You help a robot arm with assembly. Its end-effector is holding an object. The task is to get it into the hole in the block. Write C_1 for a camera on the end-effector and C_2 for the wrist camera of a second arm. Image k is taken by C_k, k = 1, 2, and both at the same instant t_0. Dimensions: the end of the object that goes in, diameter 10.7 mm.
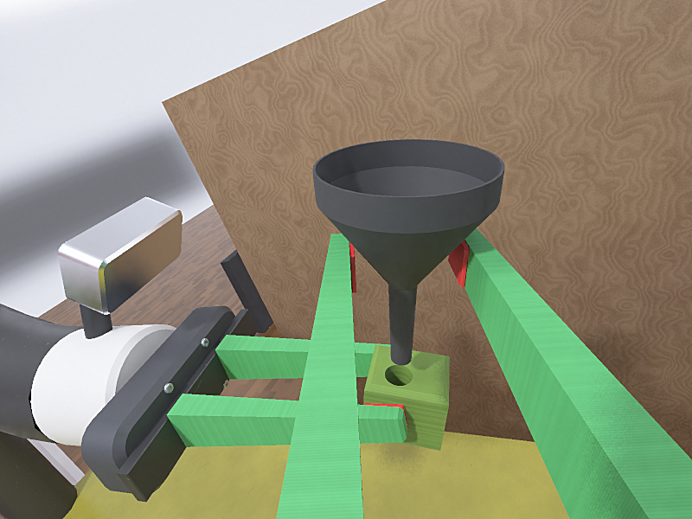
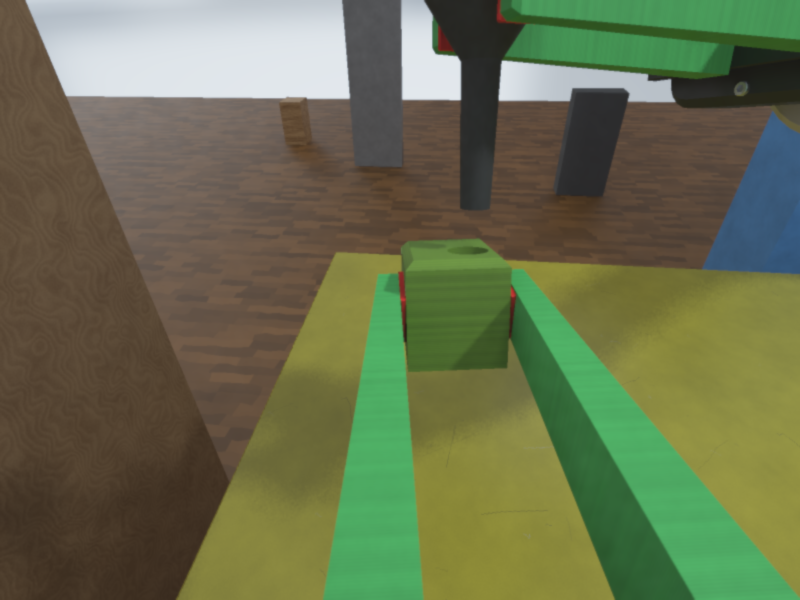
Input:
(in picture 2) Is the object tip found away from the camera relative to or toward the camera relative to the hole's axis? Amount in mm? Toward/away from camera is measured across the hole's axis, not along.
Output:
0.9 mm away
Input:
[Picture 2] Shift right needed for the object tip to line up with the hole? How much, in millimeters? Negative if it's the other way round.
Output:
-1.9
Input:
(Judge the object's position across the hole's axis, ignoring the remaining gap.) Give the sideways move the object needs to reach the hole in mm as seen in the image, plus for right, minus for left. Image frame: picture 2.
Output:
-1.9 mm
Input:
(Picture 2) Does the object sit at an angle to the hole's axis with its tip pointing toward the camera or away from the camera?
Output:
Away
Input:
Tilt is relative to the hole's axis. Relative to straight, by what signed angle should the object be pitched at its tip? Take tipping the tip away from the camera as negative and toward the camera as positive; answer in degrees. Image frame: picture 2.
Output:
+2°
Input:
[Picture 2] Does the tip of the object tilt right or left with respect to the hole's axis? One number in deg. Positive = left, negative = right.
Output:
1
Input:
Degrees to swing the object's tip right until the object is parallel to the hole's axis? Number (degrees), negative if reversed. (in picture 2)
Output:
1
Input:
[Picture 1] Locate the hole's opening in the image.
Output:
(398, 375)
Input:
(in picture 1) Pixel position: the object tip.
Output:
(401, 357)
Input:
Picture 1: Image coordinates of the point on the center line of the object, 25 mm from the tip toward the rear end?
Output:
(402, 310)
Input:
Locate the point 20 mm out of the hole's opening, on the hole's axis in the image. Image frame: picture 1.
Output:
(401, 340)
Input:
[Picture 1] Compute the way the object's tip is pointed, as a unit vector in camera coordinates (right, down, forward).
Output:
[0.05, 0.86, 0.51]
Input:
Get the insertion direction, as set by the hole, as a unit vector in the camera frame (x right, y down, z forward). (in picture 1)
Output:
[0.01, 0.86, 0.51]
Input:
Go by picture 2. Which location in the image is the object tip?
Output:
(475, 208)
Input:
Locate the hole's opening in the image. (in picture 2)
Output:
(467, 250)
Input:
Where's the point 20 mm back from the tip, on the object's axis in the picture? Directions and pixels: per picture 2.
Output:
(478, 134)
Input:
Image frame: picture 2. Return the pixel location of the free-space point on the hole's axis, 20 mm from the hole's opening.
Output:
(468, 180)
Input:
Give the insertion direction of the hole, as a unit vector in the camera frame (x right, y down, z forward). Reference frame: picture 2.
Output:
[0.03, 0.95, 0.30]
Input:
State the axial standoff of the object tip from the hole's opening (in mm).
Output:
12.2
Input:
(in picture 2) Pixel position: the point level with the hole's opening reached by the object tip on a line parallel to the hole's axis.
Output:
(474, 249)
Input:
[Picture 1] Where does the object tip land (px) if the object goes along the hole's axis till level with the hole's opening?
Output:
(399, 378)
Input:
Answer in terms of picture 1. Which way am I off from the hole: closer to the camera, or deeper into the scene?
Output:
Closer to the camera.
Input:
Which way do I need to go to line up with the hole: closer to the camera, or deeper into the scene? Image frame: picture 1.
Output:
Deeper into the scene.
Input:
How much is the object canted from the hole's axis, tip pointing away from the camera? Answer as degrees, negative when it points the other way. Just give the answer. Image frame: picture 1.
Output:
1
